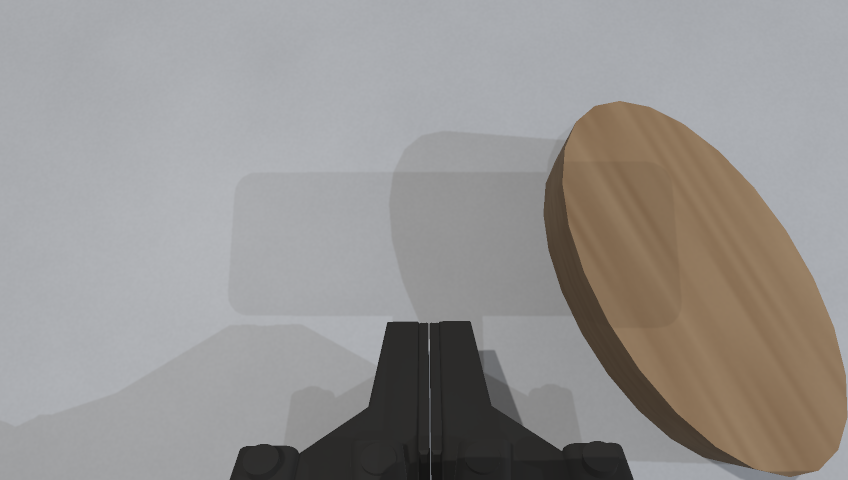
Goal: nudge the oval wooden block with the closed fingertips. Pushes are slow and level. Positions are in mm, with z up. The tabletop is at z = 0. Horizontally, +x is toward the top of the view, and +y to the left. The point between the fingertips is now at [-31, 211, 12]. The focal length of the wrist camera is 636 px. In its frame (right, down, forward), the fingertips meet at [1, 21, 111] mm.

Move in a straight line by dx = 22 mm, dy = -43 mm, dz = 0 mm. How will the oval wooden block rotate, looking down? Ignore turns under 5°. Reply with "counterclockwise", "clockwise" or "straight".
clockwise
